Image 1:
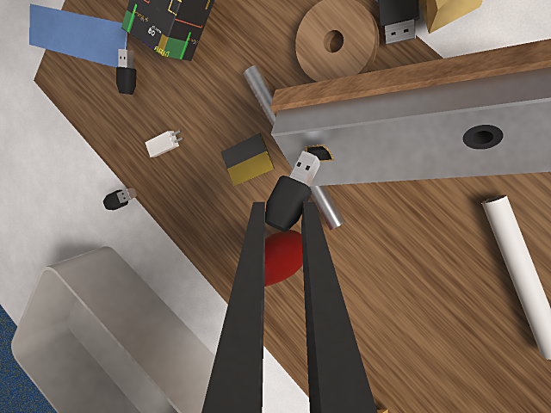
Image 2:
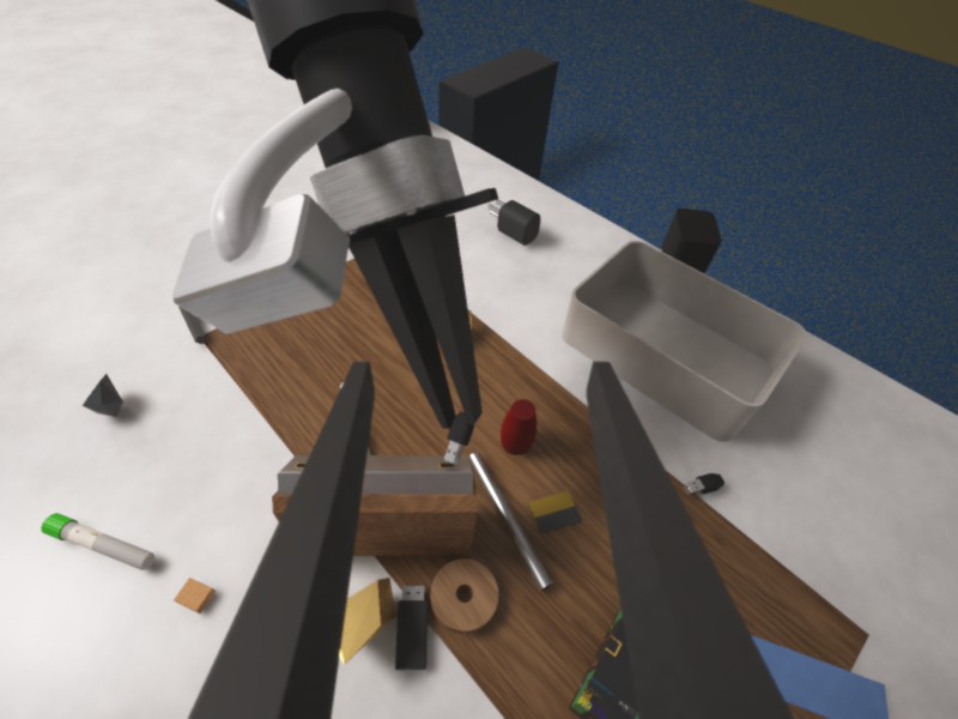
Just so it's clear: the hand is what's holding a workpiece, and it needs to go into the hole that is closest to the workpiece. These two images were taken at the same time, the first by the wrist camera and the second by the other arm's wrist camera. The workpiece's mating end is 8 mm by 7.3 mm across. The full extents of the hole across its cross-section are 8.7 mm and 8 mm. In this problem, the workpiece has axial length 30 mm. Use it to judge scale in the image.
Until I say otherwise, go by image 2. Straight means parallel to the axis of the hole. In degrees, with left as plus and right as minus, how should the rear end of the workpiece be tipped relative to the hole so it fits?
+18°
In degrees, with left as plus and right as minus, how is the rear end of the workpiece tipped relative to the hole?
-18°
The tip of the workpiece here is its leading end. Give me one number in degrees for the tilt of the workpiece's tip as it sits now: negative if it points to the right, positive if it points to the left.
+18°
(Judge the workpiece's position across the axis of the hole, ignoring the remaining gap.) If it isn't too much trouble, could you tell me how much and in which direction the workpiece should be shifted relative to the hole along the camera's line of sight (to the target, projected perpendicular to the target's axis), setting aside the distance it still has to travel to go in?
1.8 mm away from the camera
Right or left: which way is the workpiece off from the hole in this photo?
It's off to the right.
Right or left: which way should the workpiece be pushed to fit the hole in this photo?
It should be pushed to the left.
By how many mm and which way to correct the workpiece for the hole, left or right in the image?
2.1 mm left
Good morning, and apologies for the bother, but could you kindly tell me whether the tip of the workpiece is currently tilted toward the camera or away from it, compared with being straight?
Toward
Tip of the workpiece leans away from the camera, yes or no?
No
